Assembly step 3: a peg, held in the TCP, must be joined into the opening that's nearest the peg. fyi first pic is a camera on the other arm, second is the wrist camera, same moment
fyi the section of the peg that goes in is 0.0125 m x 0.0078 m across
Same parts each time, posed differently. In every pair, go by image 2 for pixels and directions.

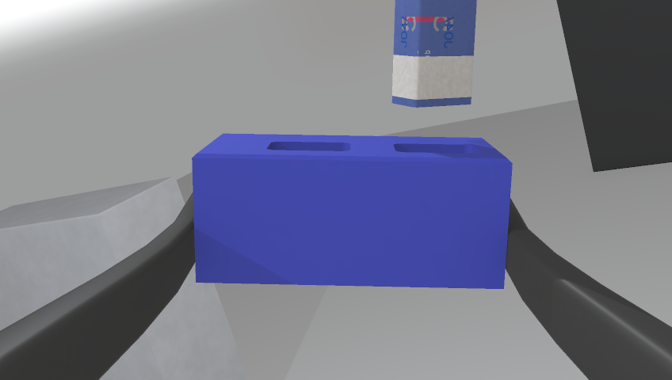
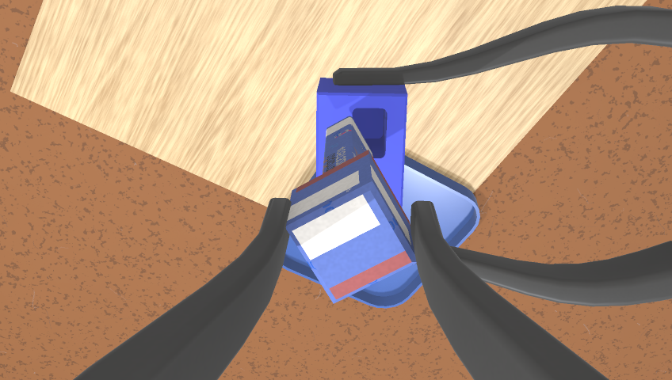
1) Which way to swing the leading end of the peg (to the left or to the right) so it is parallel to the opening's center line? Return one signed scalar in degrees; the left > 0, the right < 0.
-1
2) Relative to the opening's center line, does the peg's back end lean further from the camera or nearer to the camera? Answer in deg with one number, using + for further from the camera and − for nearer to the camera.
0
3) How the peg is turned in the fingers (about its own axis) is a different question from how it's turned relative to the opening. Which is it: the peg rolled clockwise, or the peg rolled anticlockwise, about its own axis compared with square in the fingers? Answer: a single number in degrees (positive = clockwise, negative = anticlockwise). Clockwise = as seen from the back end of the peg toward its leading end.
-30
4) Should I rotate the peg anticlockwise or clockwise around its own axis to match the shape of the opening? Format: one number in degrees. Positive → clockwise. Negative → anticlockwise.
30
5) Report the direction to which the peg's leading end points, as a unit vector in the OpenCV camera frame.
[0.01, -0.34, 0.94]

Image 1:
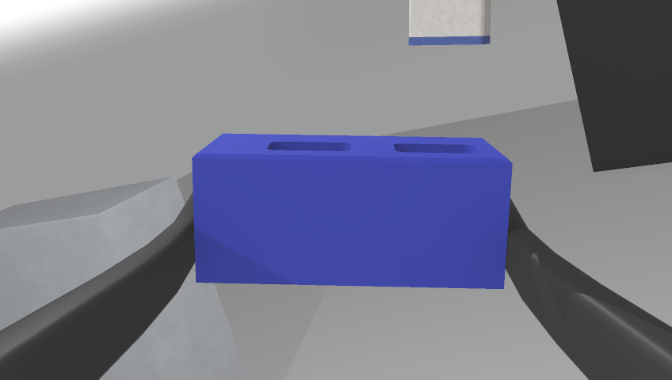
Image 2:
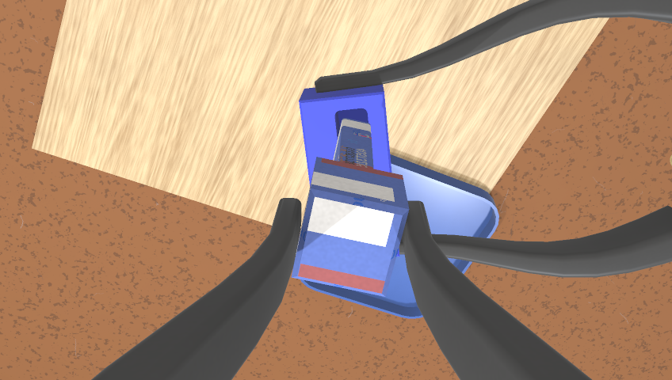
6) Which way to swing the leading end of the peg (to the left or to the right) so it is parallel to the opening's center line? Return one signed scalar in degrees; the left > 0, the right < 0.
0
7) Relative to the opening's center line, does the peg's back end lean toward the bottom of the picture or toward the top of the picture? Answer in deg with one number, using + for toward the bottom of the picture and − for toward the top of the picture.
2
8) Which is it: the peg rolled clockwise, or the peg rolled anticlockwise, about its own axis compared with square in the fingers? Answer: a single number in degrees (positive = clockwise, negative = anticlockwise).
11
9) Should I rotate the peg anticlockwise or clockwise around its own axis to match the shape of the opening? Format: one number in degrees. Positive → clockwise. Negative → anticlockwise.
-19
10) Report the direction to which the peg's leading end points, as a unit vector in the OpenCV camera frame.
[0.03, -0.33, 0.94]

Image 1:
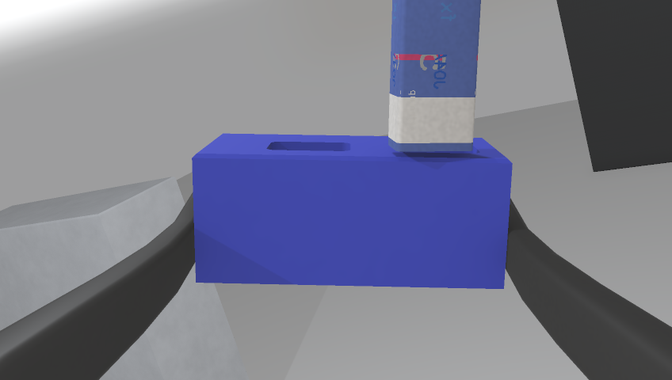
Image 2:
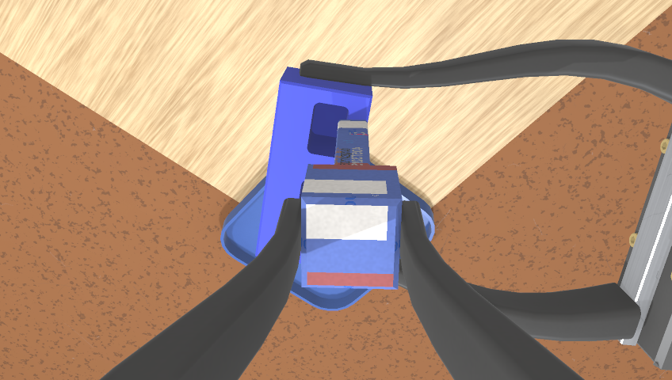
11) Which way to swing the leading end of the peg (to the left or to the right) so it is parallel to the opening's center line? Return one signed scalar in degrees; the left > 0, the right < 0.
0
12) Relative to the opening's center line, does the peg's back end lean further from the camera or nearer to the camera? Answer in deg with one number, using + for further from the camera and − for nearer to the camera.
0
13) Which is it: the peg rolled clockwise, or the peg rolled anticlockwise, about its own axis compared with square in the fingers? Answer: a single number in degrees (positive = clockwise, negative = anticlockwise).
0
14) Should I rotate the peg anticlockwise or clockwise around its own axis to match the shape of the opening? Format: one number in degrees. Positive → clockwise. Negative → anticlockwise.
9
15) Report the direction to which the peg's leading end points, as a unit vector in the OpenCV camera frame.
[0.03, -0.33, 0.94]

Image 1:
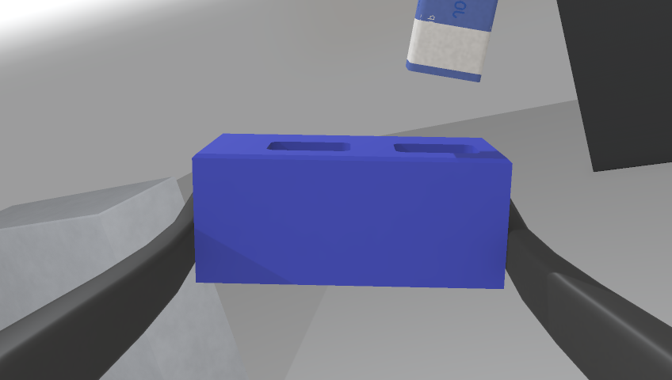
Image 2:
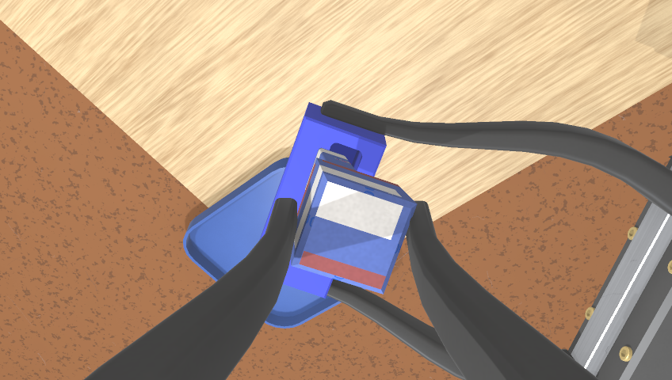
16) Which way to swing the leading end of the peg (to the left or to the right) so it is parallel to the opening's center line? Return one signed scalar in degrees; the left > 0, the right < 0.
-6
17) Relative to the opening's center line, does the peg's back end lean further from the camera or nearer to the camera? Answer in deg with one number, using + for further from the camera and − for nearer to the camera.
-7
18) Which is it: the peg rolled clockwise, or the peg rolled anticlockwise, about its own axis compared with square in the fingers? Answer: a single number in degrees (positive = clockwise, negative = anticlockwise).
18
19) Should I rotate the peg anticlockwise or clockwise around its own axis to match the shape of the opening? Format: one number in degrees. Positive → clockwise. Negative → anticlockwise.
1
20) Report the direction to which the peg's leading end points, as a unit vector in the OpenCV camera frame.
[-0.09, -0.19, 0.98]

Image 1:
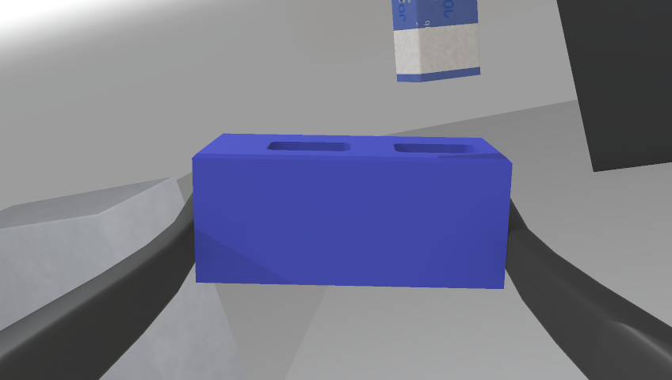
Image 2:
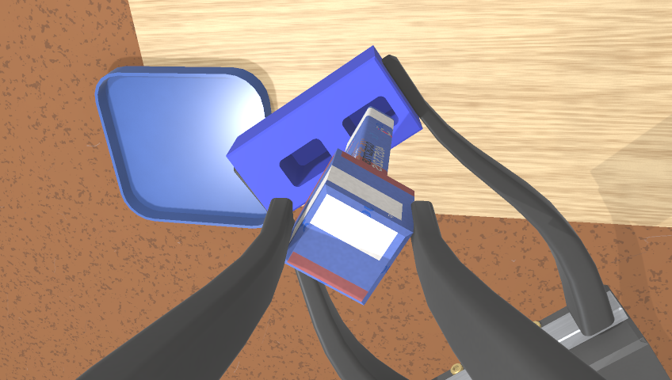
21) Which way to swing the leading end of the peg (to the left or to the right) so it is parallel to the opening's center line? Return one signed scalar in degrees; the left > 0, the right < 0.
5
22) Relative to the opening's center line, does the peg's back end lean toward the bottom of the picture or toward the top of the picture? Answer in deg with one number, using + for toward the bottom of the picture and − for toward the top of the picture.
3
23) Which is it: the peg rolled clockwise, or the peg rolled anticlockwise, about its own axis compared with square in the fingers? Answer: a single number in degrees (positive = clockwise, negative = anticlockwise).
28
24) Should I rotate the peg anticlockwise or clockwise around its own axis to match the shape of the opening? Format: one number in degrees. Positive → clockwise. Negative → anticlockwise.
27
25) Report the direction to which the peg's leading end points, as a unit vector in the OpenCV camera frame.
[0.11, -0.38, 0.92]

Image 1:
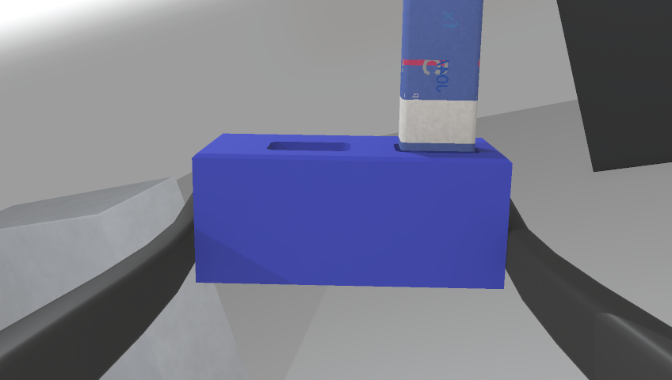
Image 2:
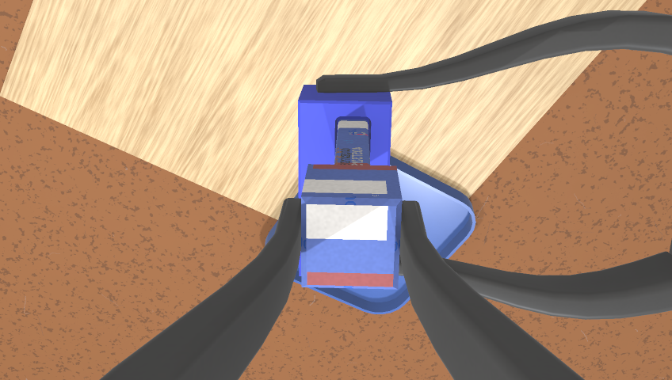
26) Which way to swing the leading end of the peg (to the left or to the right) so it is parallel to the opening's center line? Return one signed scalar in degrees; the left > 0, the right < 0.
0
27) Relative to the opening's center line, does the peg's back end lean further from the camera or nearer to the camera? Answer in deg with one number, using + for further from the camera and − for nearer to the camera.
0
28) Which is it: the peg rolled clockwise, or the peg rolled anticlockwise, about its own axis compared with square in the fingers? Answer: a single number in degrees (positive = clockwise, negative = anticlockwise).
0
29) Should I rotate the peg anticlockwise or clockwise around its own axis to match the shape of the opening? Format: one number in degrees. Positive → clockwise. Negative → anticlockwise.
0
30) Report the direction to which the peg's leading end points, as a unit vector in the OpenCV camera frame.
[0.03, -0.33, 0.94]
